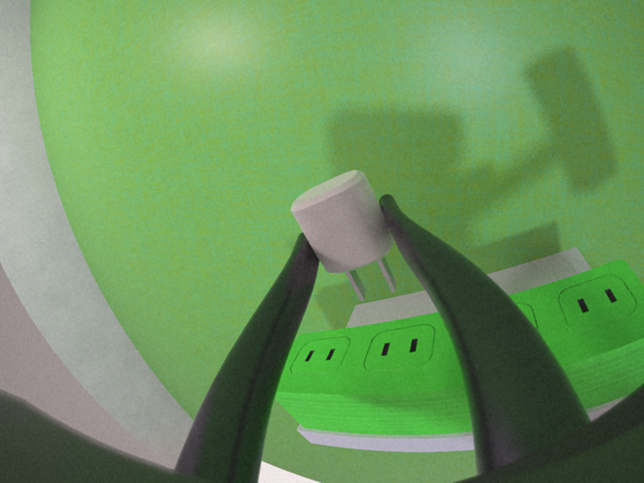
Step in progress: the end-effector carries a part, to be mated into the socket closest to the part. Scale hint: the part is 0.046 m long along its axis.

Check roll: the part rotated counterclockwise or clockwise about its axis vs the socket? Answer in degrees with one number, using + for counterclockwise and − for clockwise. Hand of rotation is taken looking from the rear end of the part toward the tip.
8
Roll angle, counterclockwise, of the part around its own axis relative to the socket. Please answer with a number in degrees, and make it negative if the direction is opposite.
8
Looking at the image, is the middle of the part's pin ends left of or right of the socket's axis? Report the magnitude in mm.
Right, 2.5 mm
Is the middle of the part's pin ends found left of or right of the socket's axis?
Right
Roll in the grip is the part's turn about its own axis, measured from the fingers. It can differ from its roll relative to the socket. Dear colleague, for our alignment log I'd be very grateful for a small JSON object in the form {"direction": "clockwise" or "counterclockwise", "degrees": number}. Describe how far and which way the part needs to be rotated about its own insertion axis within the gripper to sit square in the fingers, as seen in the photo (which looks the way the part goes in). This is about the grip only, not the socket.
{"direction": "counterclockwise", "degrees": 9}
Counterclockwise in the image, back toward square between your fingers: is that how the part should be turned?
Yes
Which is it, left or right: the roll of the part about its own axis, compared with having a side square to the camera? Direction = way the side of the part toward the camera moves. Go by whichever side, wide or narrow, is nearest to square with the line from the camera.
Left
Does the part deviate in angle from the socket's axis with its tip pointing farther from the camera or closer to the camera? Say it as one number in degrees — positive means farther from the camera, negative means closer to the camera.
3
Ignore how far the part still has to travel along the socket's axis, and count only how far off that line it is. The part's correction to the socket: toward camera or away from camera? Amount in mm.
Toward camera, 4.8 mm.
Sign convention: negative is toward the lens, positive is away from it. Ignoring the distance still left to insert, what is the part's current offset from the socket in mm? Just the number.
4.8
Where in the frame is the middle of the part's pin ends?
(379, 292)
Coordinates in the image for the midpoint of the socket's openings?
(399, 347)
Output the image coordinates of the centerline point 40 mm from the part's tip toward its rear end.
(332, 201)
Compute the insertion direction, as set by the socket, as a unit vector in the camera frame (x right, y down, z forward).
[0.47, 0.84, 0.28]
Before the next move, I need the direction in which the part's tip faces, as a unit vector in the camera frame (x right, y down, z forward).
[0.46, 0.82, 0.33]
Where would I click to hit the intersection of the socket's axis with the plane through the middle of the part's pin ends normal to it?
(376, 301)
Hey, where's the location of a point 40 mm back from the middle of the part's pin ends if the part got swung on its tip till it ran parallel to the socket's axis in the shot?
(331, 200)
